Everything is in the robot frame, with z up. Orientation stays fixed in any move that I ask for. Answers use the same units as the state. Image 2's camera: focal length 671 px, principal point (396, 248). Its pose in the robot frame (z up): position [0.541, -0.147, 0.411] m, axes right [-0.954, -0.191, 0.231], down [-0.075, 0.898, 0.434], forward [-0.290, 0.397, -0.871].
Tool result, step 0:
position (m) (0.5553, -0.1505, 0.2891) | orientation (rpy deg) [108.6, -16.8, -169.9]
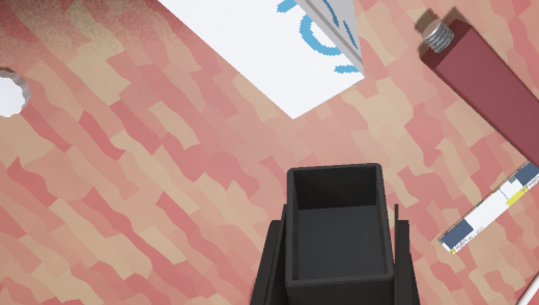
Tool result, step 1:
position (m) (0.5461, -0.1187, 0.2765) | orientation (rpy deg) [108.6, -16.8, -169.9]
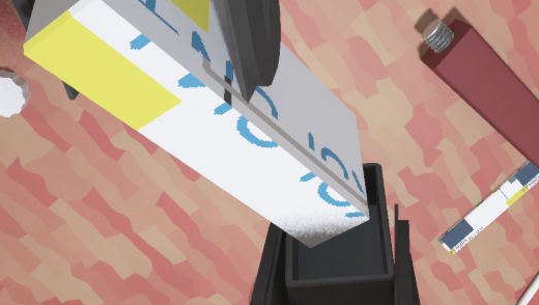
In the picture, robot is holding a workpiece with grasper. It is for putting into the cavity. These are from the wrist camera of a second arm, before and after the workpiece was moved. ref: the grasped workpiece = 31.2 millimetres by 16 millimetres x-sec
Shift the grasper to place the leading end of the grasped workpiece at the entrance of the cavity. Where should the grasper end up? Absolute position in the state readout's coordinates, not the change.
(0.5447, -0.1101, 0.2783)
